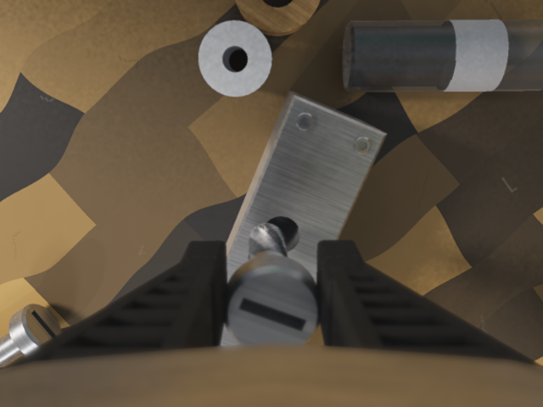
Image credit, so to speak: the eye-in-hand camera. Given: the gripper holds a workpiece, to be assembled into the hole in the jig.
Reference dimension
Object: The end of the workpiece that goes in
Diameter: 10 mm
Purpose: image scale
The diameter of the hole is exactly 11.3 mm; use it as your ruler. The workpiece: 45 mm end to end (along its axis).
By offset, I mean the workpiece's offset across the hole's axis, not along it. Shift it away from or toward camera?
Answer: Away

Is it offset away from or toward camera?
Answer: Toward

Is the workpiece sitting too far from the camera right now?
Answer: No

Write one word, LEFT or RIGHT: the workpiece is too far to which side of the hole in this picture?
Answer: LEFT

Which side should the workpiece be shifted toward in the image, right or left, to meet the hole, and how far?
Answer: Right, 4 mm

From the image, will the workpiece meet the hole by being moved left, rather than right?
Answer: No

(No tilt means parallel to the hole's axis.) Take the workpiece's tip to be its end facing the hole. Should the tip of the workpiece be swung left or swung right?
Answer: It should be swung right.

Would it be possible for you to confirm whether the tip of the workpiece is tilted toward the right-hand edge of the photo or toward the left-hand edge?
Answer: It is tilted toward the left-hand edge.

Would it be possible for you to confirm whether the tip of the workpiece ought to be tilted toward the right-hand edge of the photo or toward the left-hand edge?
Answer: It ought to be tilted toward the right-hand edge.
